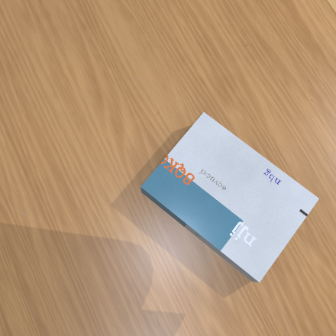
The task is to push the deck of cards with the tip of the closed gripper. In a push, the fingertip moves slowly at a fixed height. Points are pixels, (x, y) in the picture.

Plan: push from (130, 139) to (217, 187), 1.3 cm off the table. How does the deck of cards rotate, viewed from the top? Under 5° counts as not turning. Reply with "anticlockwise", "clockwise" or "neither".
neither
